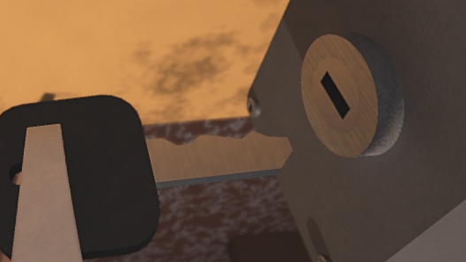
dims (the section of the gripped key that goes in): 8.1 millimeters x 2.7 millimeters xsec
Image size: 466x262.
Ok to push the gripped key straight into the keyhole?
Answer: No. Swing the gripped key's rear end 2° up in the image and 5° toward the camera, pivoting on its tip. Roll it 3° counterclockwise, as seen from its rear end. Shift the gripped key 0.9 cm up in the image and 0.5 cm away from the camera. Then push it straight in.
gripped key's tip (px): (287, 147)
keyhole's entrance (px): (334, 94)
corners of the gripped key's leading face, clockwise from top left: (287, 137), (292, 150), (288, 157), (283, 144)
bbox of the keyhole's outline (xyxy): [320, 70, 350, 119]
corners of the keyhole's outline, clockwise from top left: (327, 70), (350, 108), (342, 119), (320, 81)
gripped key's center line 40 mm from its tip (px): (54, 174)

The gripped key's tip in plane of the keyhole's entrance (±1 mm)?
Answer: no
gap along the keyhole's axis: 1.3 cm
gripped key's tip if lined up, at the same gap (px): (264, 99)
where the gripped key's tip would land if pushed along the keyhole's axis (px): (363, 141)
